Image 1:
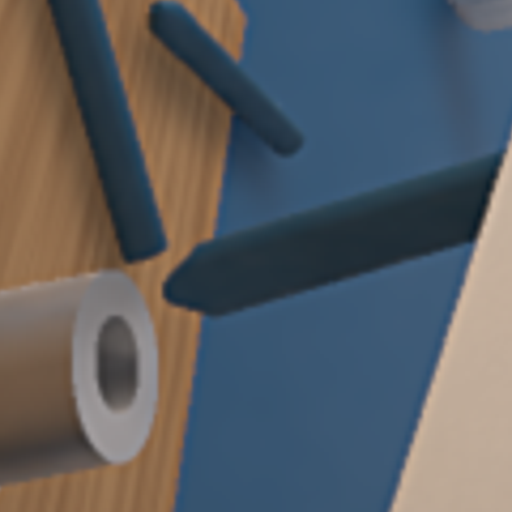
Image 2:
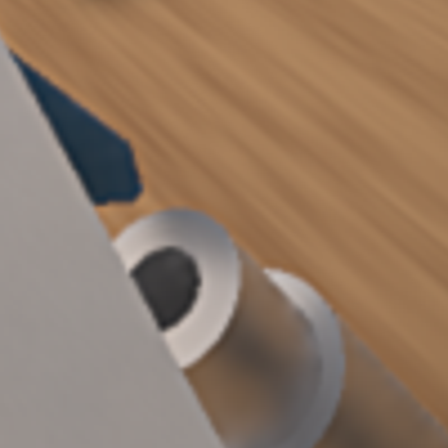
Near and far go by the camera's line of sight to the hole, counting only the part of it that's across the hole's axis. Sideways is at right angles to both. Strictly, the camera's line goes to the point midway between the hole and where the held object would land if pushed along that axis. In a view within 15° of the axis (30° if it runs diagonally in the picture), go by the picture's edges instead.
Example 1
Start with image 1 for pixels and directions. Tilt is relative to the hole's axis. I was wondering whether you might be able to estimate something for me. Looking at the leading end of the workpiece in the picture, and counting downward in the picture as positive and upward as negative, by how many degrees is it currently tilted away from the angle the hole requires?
+5°
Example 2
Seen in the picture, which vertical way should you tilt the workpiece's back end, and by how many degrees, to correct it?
Down, 5°
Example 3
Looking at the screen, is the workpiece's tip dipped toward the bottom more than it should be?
Yes
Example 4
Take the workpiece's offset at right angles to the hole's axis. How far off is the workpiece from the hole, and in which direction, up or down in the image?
4.9 mm up
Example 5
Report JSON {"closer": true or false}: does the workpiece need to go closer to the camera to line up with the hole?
{"closer": true}
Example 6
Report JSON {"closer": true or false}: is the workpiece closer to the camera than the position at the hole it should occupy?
{"closer": false}
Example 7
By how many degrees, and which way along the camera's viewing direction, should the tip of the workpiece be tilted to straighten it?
5° toward the camera
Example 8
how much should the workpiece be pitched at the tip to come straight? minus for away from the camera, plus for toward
+5°
